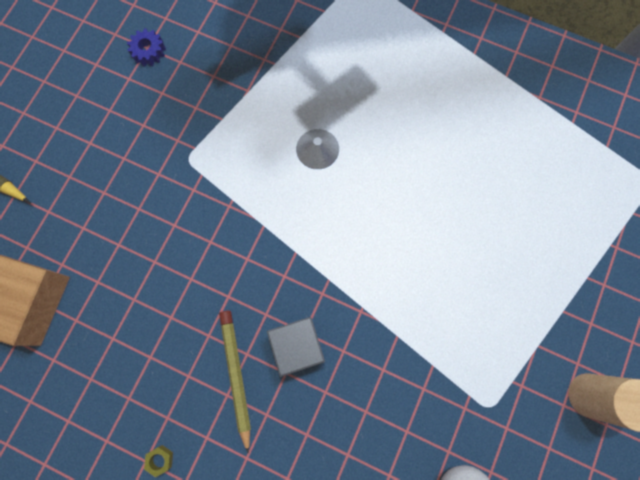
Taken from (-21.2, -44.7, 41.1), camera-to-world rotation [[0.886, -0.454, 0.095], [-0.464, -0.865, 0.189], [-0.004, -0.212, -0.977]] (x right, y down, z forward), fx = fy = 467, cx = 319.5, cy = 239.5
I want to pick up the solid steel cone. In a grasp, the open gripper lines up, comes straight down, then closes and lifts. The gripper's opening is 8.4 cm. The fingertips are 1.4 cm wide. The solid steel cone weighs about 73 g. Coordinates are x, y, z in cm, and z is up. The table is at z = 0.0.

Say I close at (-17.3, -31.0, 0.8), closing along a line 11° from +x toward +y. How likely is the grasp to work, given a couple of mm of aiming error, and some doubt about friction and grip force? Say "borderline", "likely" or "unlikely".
unlikely
